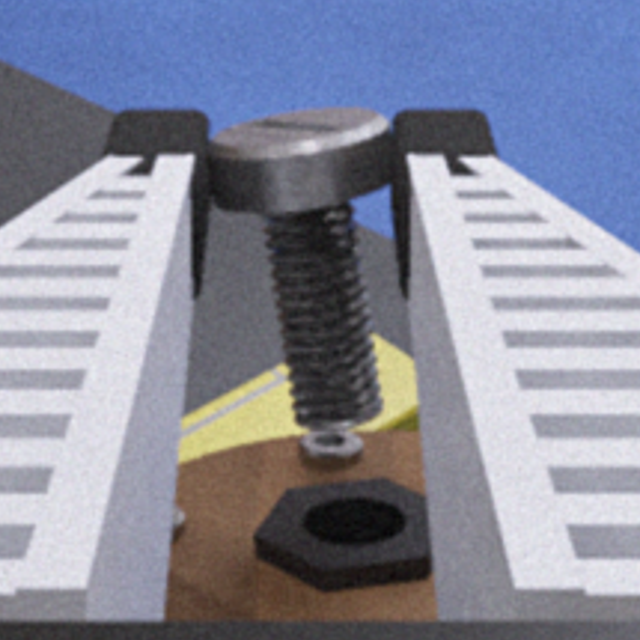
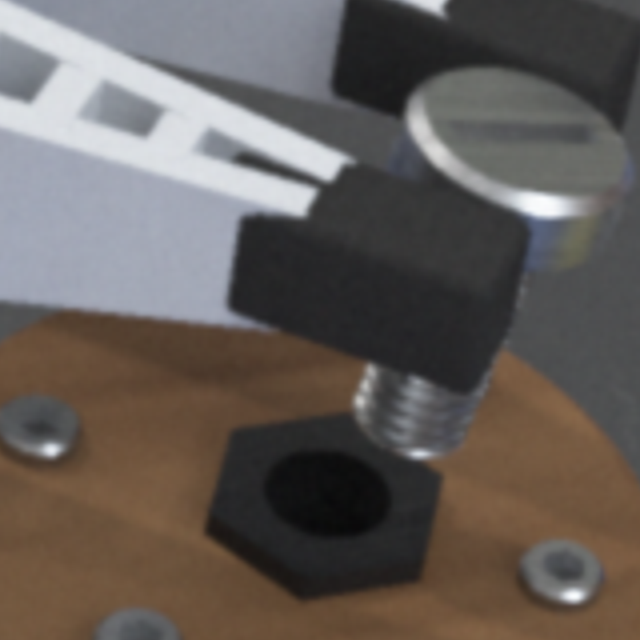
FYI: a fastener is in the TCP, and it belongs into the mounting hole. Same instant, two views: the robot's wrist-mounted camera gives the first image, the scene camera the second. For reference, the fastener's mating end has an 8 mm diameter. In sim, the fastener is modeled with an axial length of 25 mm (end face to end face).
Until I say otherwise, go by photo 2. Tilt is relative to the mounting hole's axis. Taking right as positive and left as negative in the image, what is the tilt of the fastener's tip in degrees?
-7°

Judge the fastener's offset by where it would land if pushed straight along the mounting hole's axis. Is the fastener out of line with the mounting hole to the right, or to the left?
right

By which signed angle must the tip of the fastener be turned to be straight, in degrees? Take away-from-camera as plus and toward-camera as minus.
+6°
